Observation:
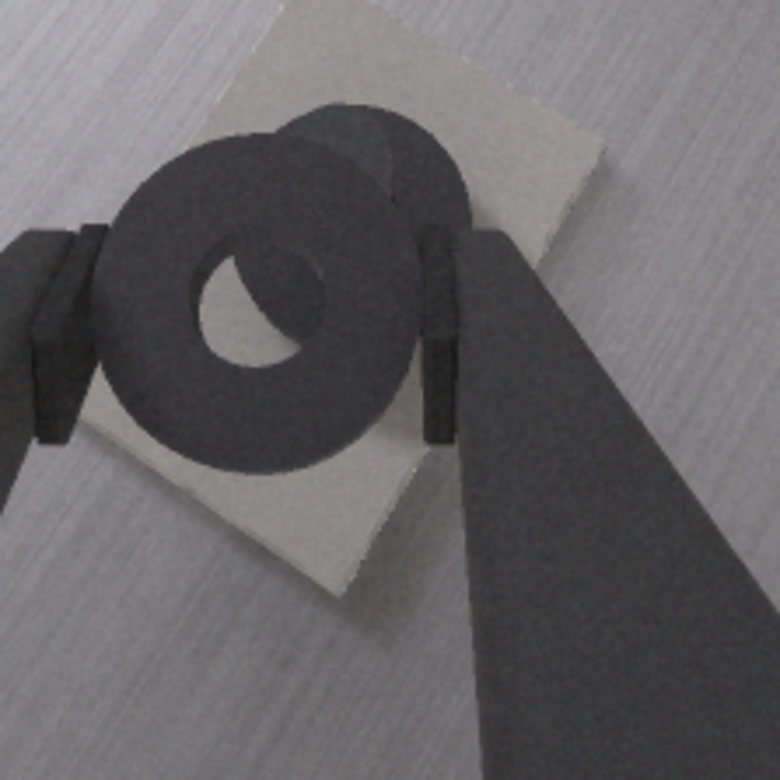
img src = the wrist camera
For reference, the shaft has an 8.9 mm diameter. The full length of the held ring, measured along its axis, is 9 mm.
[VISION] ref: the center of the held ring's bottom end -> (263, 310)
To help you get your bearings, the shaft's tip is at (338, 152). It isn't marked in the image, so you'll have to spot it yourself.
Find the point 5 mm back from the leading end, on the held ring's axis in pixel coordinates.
(260, 302)
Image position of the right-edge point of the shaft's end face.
(389, 152)
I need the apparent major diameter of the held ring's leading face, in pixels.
320
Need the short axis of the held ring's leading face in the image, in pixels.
308
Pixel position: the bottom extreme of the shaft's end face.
(337, 203)
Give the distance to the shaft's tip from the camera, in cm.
13.5 cm
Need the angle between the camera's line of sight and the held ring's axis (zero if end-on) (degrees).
8
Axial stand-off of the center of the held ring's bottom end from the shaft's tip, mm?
Hard to tell when looking along the axis: about 0 to 7 mm. A look from the side would help.
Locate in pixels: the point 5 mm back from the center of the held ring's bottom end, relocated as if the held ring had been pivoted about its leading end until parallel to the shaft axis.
(258, 301)
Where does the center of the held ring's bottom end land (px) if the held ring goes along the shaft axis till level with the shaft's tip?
(266, 314)
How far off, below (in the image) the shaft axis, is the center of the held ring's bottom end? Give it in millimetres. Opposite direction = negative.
+13.8
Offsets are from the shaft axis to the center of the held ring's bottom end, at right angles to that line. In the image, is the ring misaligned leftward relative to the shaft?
Yes
